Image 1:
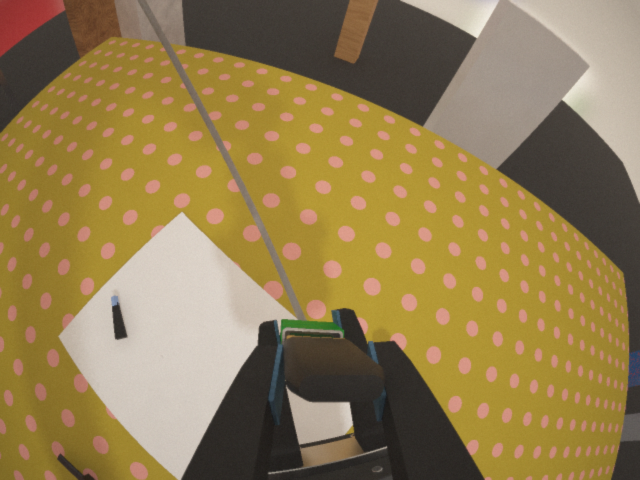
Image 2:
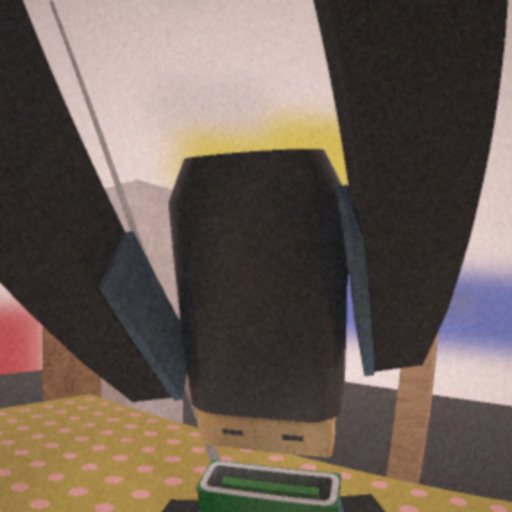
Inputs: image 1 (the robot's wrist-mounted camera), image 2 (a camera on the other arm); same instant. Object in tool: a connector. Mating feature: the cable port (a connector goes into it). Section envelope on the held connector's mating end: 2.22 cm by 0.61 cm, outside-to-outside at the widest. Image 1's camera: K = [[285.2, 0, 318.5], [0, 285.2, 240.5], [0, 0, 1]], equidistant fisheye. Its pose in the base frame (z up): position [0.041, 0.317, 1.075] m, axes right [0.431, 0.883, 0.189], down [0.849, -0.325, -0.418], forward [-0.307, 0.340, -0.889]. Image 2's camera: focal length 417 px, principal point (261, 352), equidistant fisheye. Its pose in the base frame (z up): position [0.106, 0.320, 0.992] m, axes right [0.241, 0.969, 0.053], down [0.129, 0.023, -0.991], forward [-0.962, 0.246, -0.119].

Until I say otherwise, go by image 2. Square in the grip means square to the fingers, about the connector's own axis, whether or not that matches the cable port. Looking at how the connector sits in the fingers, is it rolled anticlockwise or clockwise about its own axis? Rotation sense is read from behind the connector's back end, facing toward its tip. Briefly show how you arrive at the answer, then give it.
Across its tip, its midline runs from (205, 434) to (333, 447)
Square in the fingers, that would run from (203, 439) to (333, 442)
So it's rolled about 7° clockwise
=> clockwise
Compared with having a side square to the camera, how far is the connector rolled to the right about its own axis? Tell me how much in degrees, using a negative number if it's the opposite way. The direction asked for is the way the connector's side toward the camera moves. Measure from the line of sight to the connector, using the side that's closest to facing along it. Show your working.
Across its tip, its midline runs from (205, 434) to (333, 447)
Square to the camera, that would run from (201, 444) to (332, 437)
So it's rolled about 15° to the left
=> -15
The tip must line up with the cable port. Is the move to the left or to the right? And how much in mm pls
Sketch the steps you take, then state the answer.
Tip at (267, 441), cable port at (269, 482)
Gap along the axis ≈ 9.3 mm
Pushed straight in, it lands at (269, 482)
Its miss has a component of 0.1 px to the right
Scale that way ≈ 5.55 px/mm
Offset = 0.1 / 5.55 = 0.0 mm
=> 0.0 mm
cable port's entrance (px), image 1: (312, 339)
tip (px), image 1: (315, 344)
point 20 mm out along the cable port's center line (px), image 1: (320, 351)
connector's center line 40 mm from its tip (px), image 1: (338, 381)
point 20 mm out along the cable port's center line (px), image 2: (264, 385)
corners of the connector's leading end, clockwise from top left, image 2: (211, 425), (334, 437), (331, 458), (199, 444)
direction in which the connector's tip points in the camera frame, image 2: [0.05, 0.92, 0.39]
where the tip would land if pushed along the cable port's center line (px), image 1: (312, 339)
